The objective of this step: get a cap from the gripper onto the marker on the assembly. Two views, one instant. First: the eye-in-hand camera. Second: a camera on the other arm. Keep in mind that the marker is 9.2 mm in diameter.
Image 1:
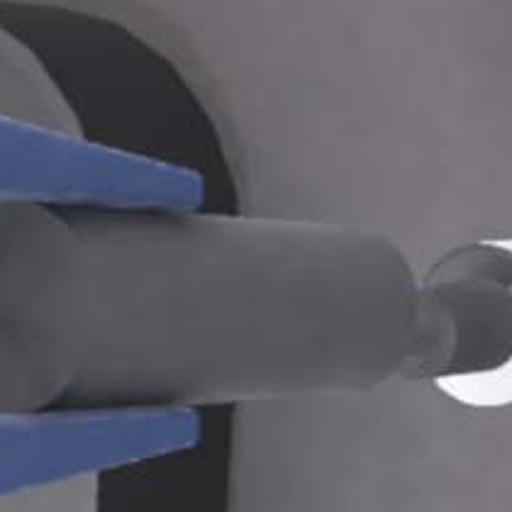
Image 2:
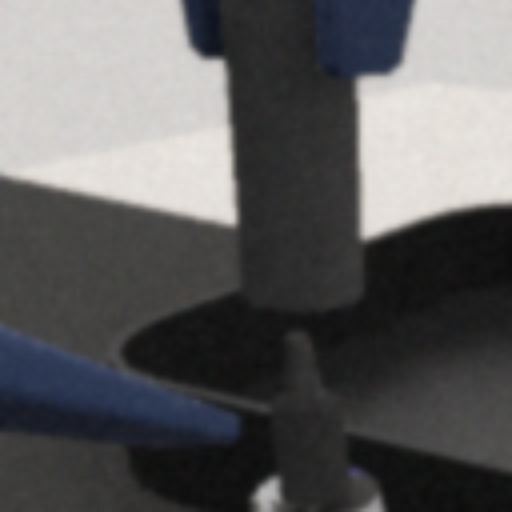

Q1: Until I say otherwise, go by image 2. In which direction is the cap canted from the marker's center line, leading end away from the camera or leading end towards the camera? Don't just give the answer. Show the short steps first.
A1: If it were straight, the cap would be seen about 74° from end-on
It's seen about 72° from end-on
Its back end leans 74 - 72 = 2° towards the camera, so its leading end points away from the camera
=> Away
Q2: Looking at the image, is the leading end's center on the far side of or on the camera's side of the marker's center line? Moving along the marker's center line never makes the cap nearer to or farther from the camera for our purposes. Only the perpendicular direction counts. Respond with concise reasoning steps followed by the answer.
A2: Image 2: leading end at (303, 293), marker at (297, 336)
Image 1: leading end at (349, 309), marker at (368, 342)
Let g be the gap along the axis, d the offset away from image 2's camera, and s the offset to the right in image 2
s ≈ 1.3 mm
In image 2 it looks 4.8 mm out along the axis: 0.95 g + 0.31 d = 4.8
In image 1 it looks 1.1 mm out along the axis: 0.54 g + 0.73 d + 0.42 s = 1.1
Solving: g = 6.3 mm, d = -3.9 mm
=> Camera's side
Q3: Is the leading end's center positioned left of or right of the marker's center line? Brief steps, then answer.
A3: Leading end at (303, 293), marker at (297, 336)
Gap along the axis ≈ 6.3 mm
Pushed straight on, it lands at (309, 345)
Its miss has a component of 11.3 px right
Scale that way ≈ 8.65 px/mm
Offset = 11.3 / 8.65 = 1.3 mm
=> Right
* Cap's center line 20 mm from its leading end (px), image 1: (196, 308)
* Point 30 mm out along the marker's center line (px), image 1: (144, 378)
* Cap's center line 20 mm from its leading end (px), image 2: (294, 113)
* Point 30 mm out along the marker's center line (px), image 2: (264, 71)
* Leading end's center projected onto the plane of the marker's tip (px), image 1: (388, 304)
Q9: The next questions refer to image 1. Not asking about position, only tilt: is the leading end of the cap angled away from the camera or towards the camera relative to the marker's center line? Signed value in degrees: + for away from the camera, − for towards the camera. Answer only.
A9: 0
